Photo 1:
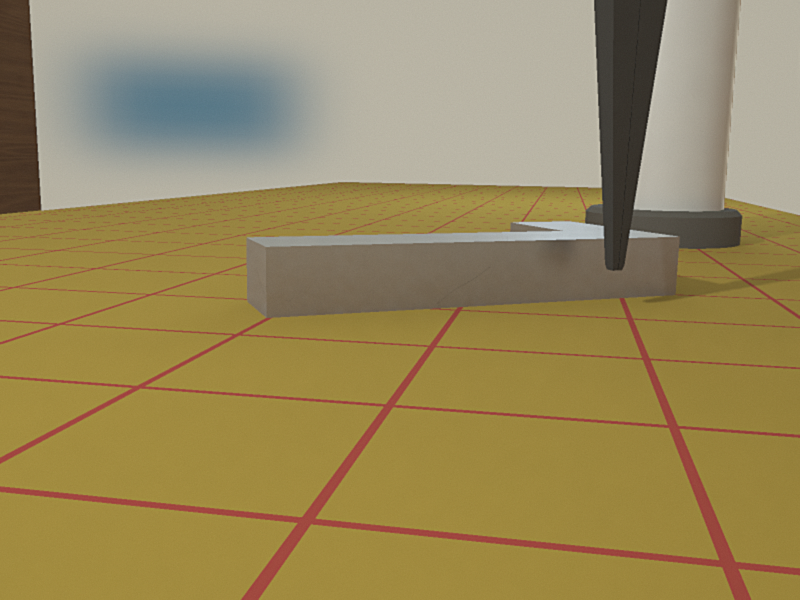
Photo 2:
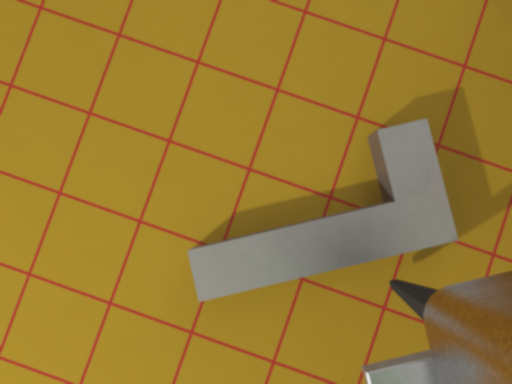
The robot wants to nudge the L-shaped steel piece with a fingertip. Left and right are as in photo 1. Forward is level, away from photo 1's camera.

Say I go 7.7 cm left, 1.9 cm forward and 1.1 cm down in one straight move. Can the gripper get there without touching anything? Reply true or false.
false
